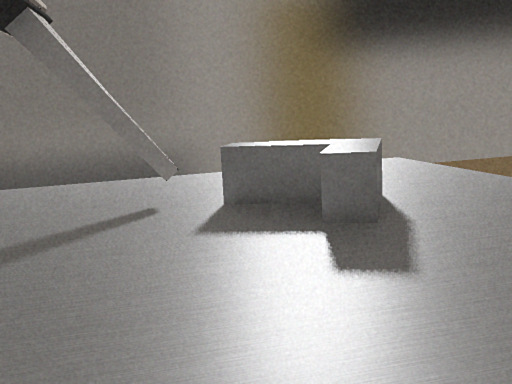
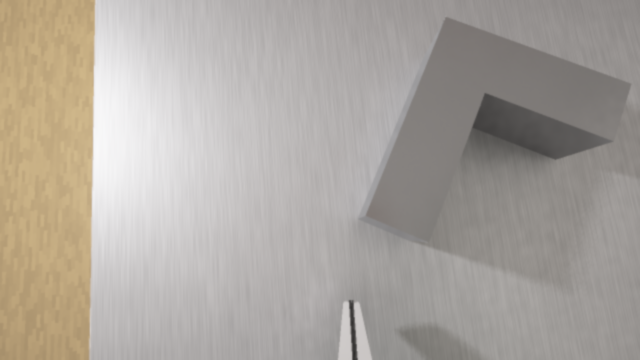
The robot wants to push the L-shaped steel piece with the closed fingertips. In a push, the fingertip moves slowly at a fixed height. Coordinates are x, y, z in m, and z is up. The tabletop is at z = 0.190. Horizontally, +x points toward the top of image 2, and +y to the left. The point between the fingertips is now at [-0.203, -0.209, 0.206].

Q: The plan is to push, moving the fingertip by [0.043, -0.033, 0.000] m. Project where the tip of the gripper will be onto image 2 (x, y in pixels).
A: [424, 207]

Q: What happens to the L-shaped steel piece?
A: It slides along with almost no turn.

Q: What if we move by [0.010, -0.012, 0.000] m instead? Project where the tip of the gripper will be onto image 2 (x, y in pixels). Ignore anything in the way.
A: [379, 283]

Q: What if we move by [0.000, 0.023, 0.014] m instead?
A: [292, 316]
